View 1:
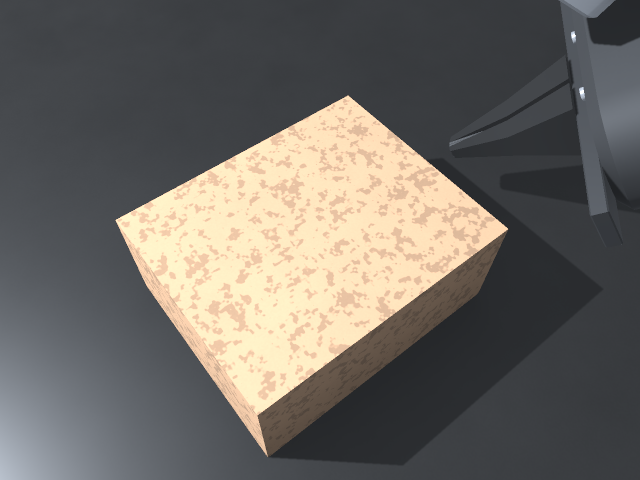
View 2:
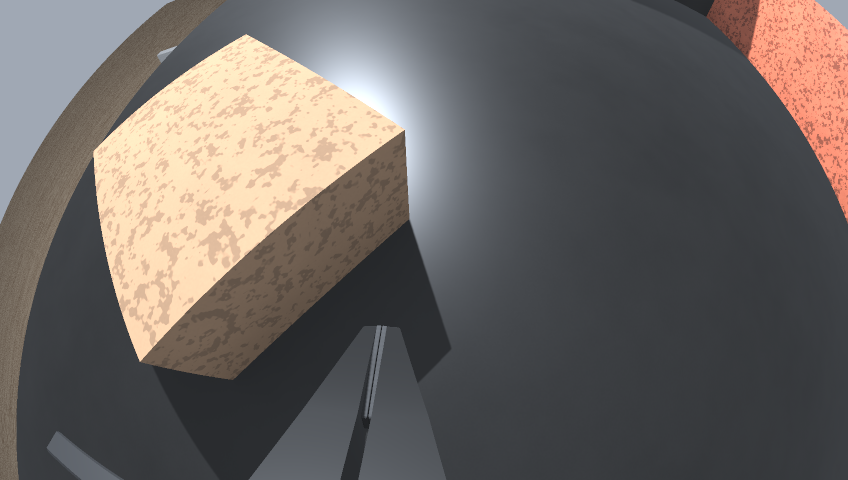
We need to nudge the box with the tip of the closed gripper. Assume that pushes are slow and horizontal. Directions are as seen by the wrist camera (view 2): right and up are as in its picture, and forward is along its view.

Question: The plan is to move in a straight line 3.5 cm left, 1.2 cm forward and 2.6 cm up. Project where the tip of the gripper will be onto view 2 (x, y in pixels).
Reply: (275, 232)

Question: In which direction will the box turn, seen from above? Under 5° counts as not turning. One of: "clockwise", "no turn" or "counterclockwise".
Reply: no turn

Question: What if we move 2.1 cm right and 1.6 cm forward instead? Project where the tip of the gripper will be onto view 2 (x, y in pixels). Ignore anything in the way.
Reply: (458, 317)

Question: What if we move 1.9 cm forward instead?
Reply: (390, 314)
